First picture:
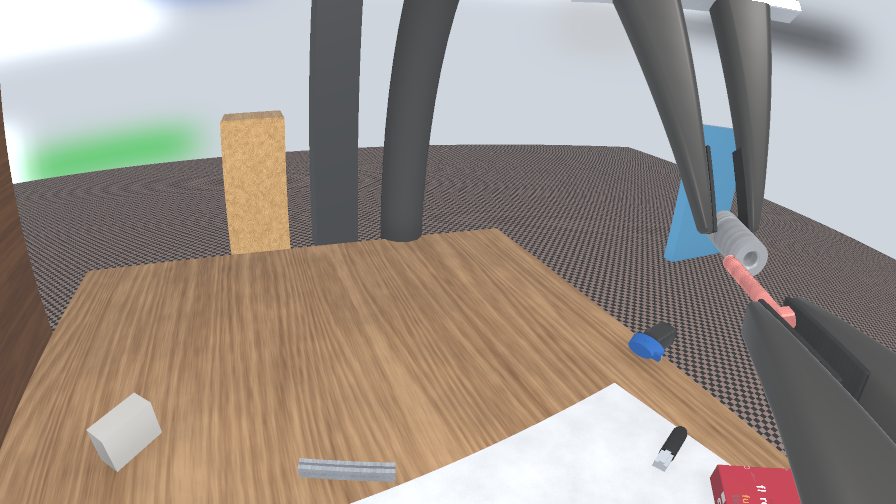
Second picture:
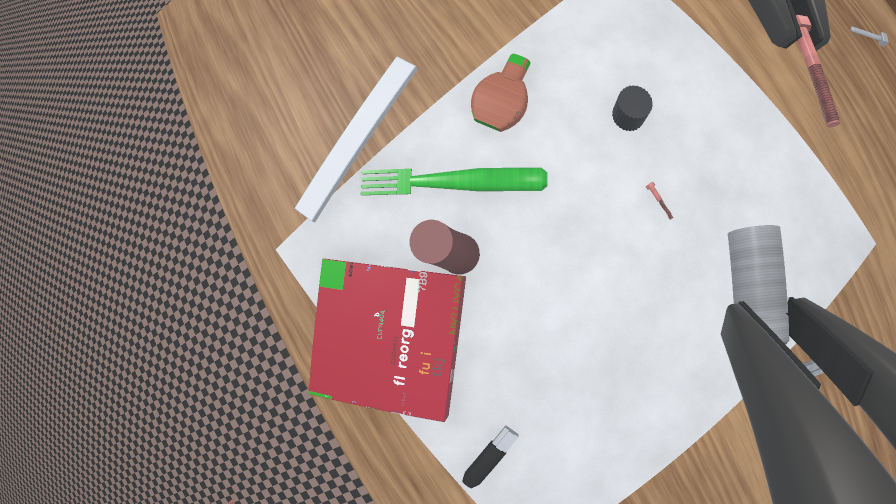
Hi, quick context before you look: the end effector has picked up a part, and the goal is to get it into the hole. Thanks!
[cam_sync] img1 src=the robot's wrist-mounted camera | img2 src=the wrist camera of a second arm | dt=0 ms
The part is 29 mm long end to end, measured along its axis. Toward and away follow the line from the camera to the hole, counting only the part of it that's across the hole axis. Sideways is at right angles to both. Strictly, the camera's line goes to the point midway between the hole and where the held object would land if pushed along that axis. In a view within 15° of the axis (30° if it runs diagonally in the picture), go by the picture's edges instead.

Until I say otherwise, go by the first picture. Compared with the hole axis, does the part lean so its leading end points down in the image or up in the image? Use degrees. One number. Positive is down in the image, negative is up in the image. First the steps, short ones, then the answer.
Leading end at [728, 261]
10 mm back along its center line: [746, 280]
If it were straight, that would be at [744, 281]
The difference has a component of 1.6 px up in the image
At about 4.02 px/mm, that's 1.6 / 4.02 = 0.4 mm
Its back end leans asin(0.4 / 10) = 2° that way, so its leading end points down in the image
Final answer: 2
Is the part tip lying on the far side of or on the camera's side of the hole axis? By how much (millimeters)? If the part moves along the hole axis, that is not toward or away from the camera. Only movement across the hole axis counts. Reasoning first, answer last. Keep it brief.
The first picture: leading end at [728, 261], hole at [751, 260]
The second picture: leading end at [833, 124], hole at [753, 230]
Let g be the gap along the axis, d the offset away from the first picture's camera, and s the offset downward in the first picture
s ≈ 5.2 mm
In the first picture it looks -4.0 mm out along the axis: 0.65 g + 0.76 d - 0.02 s = -4.0
In the second picture it looks 22.2 mm out along the axis: 0.99 g - 0.02 d - 0.15 s = 22.2
Solving: g = 22.7 mm, d = -24.6 mm
Final answer: Camera's side, 24.6 mm
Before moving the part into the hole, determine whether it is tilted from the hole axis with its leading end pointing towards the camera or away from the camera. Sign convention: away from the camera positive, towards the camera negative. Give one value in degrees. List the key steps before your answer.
If it were straight, the part would be seen about 39° from end-on
It's seen about 42° from end-on
Its back end leans 42 - 39 = 3° away from the camera, so its leading end points towards the camera
Final answer: -3
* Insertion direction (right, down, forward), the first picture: [0.10, -0.46, 0.88]
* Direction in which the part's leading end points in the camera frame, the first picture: [0.04, -0.46, 0.88]
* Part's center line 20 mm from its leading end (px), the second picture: [808, 50]
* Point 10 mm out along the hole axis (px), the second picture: [748, 188]
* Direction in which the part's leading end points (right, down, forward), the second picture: [0.08, 0.98, -0.16]
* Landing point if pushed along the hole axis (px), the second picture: [853, 218]
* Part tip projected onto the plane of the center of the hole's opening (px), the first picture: [698, 224]
